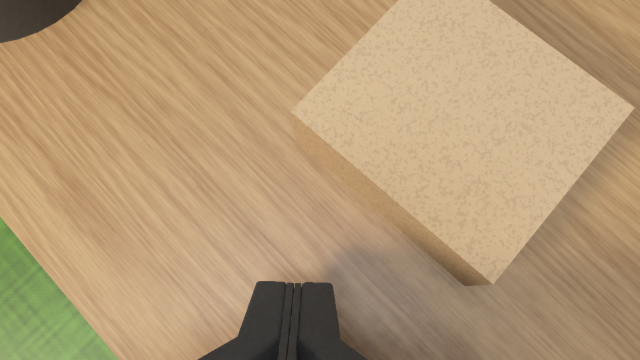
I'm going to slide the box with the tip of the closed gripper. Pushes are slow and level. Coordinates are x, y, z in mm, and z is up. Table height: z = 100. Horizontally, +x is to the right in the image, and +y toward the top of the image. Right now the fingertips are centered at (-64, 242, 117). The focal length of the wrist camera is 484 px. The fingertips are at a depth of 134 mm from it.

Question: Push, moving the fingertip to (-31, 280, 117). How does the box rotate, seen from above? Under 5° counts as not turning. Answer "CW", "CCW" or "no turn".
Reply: no turn

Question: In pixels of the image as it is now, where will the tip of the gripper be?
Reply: (406, 171)

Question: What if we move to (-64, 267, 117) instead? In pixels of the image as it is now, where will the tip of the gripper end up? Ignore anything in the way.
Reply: (295, 214)

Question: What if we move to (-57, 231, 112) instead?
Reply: (319, 344)
